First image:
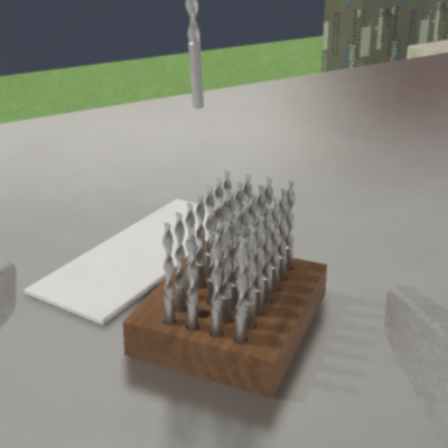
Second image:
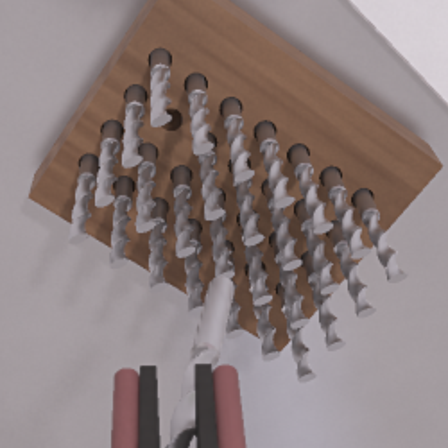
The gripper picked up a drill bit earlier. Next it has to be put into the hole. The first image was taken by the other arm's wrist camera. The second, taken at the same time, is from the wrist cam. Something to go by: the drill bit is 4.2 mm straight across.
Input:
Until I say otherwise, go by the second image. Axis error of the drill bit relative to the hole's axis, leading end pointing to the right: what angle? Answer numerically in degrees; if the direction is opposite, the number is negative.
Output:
9
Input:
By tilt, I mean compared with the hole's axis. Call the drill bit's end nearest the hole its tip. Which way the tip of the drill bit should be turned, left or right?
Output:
It should be turned to the left.
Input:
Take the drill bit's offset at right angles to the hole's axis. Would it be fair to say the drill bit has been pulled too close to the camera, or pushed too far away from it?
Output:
pushed
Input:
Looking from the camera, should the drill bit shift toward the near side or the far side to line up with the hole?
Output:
Near side
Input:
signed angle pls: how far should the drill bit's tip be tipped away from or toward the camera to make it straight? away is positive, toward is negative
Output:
-5°
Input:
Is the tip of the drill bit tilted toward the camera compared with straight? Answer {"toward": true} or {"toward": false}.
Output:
{"toward": false}
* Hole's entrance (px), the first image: (203,314)
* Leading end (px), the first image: (198,107)
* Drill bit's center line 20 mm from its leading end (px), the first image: (195,54)
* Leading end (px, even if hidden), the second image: (221,287)
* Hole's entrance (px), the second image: (171,119)
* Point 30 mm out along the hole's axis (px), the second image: (173,167)
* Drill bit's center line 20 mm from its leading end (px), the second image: (207,341)
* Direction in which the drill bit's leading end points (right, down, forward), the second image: [0.17, -0.46, 0.87]
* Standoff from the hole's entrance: 82.6 mm
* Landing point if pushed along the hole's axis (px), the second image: (201,120)
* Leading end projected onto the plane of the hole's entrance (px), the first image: (200,304)
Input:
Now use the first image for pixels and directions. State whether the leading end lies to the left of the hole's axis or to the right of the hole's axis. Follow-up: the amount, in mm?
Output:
Left, 1.1 mm
